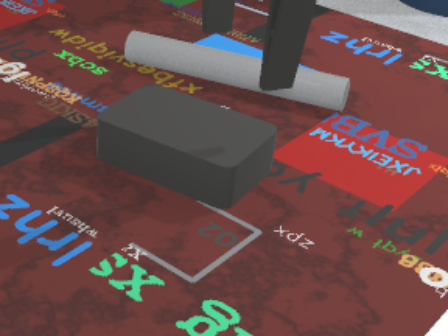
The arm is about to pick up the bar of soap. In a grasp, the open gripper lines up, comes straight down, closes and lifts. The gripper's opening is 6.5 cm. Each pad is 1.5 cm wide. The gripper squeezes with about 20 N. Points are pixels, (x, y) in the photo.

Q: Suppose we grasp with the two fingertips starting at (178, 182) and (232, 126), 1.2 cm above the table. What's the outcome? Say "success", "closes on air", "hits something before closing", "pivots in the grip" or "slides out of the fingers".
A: success
